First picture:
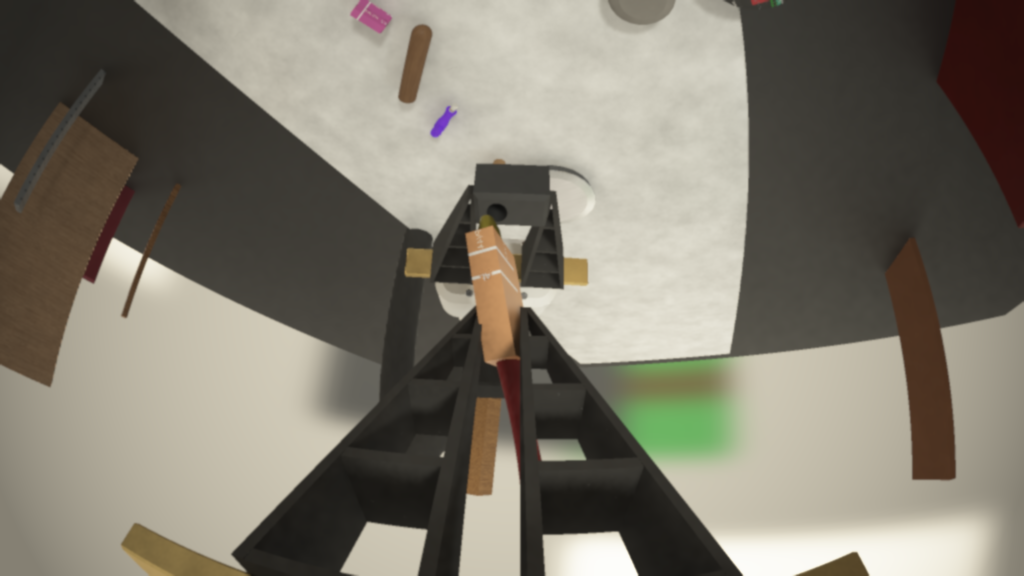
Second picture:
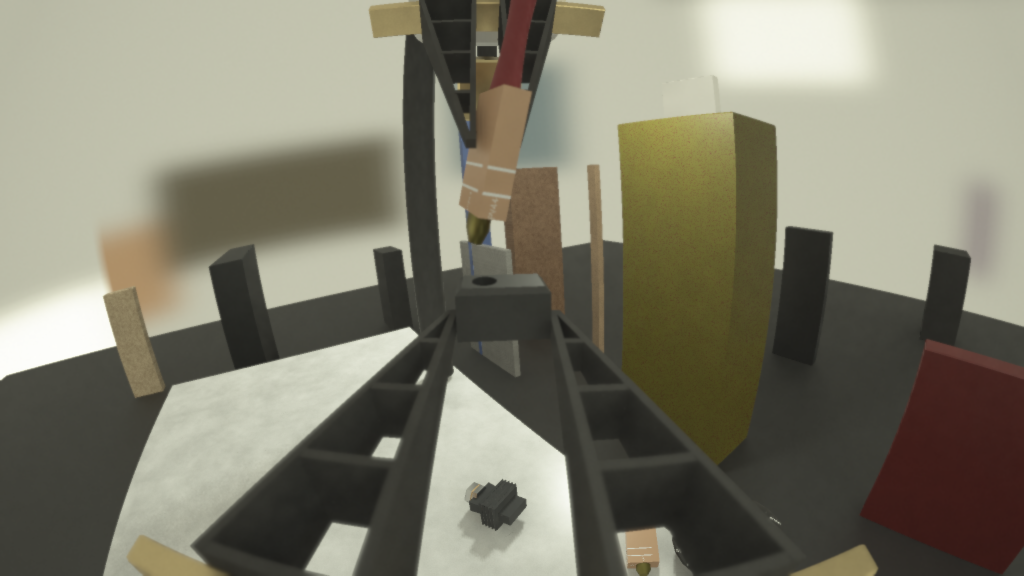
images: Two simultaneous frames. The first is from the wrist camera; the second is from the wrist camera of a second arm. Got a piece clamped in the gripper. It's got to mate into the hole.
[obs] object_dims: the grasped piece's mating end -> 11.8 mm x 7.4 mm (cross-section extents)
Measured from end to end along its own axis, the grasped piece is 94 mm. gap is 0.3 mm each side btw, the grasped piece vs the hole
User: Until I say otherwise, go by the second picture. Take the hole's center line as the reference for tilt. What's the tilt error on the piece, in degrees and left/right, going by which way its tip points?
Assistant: 11.5° left
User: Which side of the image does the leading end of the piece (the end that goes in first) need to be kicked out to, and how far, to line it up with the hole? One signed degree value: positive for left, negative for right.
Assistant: -11.5°
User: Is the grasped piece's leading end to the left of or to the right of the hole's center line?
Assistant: left
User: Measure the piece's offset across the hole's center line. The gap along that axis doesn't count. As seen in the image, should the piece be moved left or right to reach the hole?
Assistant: Right
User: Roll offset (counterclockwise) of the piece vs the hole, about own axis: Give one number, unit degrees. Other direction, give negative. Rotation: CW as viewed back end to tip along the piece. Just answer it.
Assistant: 16.6
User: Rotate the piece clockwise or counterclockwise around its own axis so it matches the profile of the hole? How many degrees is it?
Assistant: 16.6° clockwise
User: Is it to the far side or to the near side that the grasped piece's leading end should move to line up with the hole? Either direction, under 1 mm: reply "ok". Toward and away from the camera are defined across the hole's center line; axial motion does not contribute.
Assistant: near side
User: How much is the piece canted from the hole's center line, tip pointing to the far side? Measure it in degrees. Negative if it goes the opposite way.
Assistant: 3.7
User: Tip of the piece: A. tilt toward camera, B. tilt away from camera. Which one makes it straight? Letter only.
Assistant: A
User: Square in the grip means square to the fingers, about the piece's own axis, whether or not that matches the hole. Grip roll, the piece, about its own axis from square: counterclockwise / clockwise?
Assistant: counterclockwise
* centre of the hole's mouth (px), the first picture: (497, 212)
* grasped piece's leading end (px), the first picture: (487, 220)
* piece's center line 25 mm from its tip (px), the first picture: (498, 287)
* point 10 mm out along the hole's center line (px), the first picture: (495, 235)
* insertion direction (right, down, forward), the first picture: [0.03, -0.91, 0.41]
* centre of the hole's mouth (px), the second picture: (484, 281)
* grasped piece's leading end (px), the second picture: (474, 242)
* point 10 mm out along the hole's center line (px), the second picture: (483, 249)
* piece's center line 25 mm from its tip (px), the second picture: (488, 167)
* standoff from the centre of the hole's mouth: 11 mm
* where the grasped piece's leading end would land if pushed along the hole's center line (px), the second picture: (475, 273)
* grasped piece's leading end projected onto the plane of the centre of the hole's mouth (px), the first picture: (488, 195)
